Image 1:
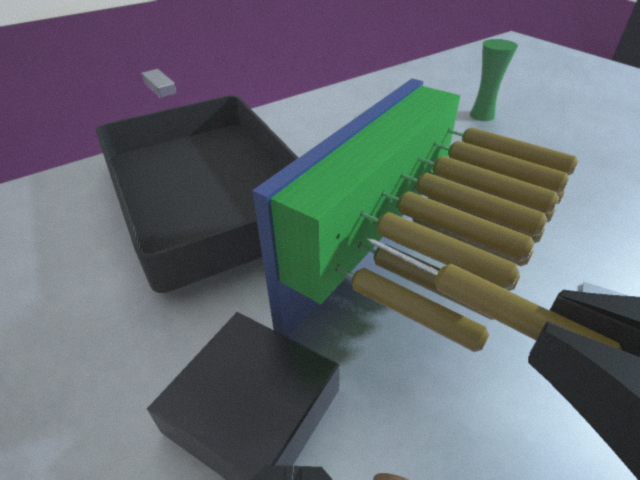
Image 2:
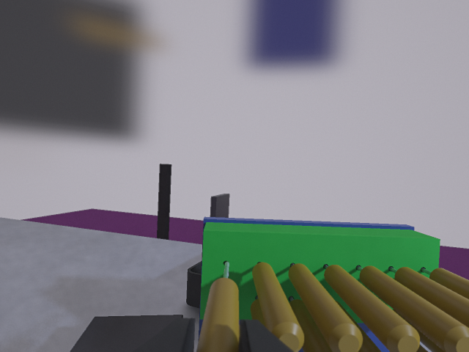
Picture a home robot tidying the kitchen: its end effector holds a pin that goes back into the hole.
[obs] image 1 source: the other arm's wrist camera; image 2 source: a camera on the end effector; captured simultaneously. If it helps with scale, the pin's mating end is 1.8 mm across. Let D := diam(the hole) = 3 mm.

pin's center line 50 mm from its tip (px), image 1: (500, 304)
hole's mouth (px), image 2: (226, 263)
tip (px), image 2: (227, 261)
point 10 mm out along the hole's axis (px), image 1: (359, 247)
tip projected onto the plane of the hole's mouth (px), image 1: (338, 225)
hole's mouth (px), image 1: (337, 236)
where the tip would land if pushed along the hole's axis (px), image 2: (227, 253)
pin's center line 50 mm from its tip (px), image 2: (221, 322)

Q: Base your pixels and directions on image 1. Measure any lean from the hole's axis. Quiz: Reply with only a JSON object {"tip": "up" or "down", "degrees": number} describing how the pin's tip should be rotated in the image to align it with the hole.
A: {"tip": "down", "degrees": 2}

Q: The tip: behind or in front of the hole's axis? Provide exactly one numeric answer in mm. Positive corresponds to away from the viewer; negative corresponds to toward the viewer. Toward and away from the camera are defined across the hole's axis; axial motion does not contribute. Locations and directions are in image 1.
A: -3.7

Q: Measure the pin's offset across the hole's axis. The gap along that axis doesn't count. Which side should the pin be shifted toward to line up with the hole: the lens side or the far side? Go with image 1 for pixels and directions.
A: the far side
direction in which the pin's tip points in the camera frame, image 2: [0.01, -0.02, 1.00]

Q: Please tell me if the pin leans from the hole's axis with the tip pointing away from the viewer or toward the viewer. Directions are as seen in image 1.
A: away

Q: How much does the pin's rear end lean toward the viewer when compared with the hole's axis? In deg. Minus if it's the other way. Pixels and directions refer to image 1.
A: 2
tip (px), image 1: (367, 238)

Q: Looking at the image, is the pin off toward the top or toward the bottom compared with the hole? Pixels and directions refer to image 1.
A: It's off toward the top of the image.
